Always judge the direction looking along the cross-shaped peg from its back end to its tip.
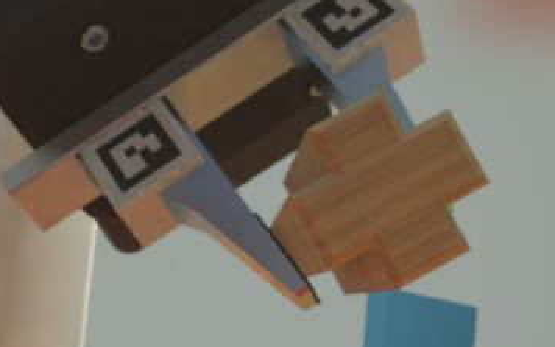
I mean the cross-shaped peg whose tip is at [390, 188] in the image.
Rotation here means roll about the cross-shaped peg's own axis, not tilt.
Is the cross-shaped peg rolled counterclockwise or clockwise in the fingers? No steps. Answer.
Counterclockwise
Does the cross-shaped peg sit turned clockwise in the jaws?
No
